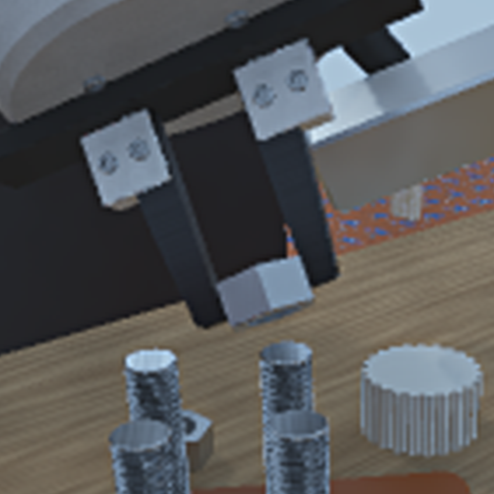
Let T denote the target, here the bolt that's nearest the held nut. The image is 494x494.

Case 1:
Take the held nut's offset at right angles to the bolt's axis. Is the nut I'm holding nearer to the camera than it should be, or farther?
It's farther than it should be.
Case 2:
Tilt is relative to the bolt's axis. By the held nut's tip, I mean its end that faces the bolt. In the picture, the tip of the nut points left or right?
right
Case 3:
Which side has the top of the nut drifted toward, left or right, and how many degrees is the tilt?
Left, 17.2°
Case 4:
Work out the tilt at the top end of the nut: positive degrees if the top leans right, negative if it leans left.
-17.2°
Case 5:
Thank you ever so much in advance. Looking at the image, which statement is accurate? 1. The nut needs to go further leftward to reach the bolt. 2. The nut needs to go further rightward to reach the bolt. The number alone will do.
2
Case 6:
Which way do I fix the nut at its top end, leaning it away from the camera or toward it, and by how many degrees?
Toward the camera, 29.2°
